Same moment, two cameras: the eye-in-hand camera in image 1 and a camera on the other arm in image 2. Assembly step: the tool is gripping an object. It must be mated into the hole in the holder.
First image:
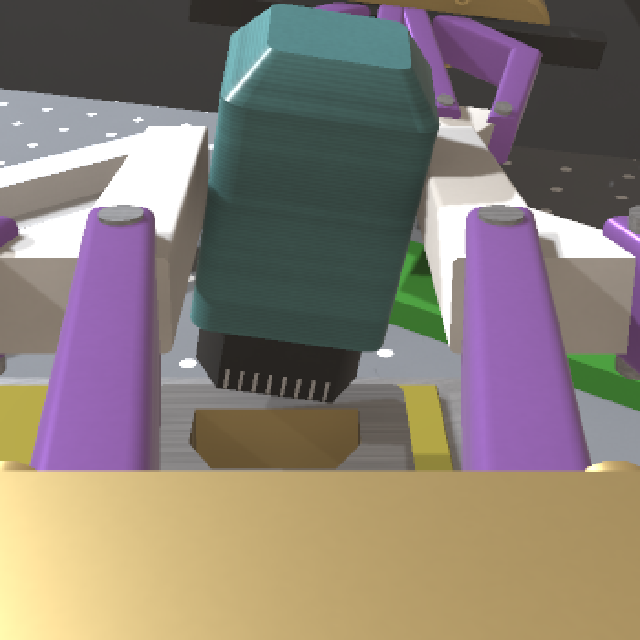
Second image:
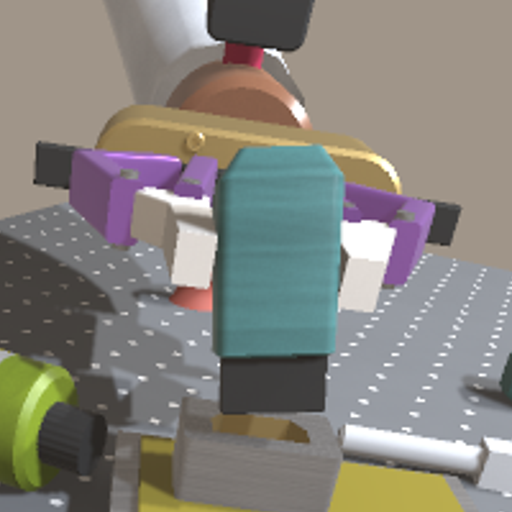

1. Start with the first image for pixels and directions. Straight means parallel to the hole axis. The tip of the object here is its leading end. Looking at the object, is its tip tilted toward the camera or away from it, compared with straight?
away
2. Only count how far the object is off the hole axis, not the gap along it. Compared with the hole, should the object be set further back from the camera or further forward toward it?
Further forward
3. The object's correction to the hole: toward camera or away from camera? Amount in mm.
Toward camera, 8 mm.
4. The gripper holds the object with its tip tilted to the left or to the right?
The tip is tilted to the left.
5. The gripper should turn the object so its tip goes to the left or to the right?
So the tip goes to the right.
